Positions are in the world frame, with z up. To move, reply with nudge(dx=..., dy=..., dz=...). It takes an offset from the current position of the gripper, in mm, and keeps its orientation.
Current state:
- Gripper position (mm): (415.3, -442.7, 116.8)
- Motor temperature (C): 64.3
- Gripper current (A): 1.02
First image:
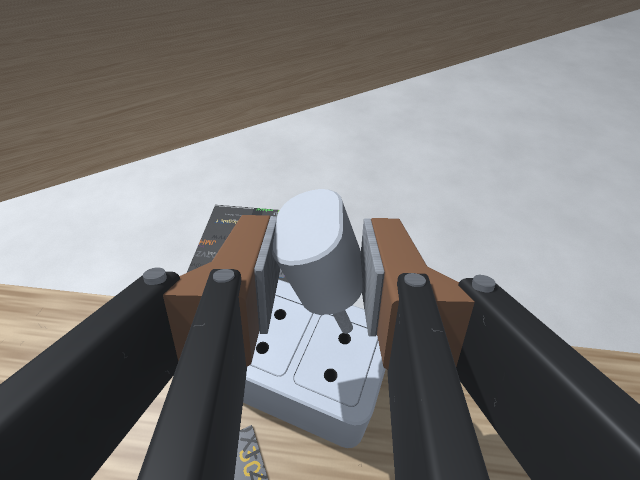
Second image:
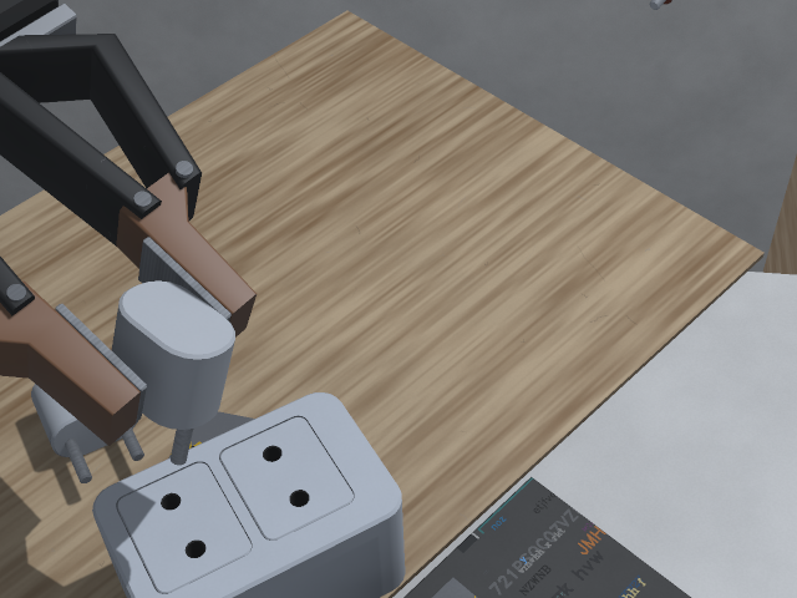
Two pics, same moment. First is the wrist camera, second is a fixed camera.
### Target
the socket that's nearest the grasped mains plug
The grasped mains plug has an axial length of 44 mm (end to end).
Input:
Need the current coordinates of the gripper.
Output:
(415.3, -442.7, 116.8)
